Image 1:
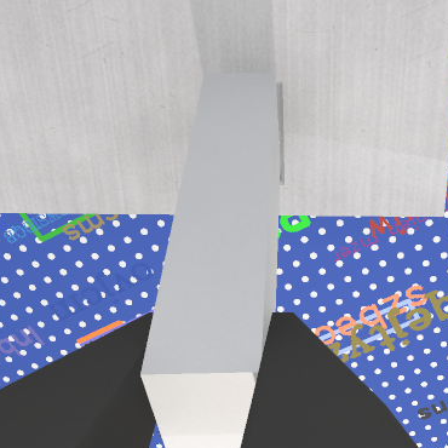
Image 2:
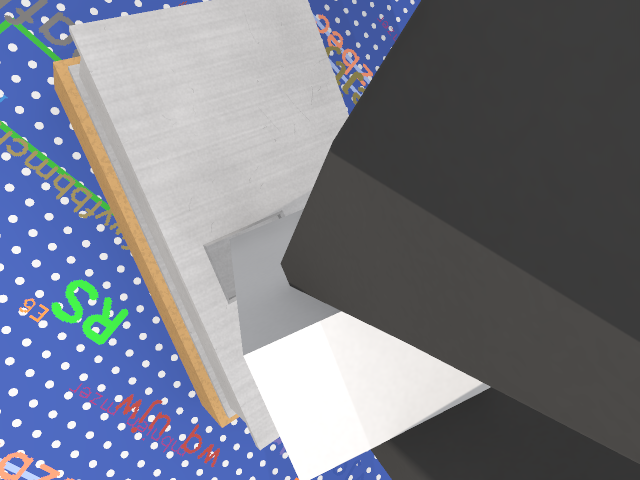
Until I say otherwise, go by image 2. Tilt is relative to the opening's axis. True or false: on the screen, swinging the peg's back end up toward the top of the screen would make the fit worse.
False
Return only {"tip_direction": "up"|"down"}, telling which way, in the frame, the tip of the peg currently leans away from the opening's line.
{"tip_direction": "up"}
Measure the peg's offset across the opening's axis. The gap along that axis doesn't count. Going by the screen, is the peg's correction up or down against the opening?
The correction is down on the screen.
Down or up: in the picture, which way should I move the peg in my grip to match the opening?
down
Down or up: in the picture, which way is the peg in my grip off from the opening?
up
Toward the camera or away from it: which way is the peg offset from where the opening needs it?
Away
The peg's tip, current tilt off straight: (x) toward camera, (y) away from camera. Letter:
y
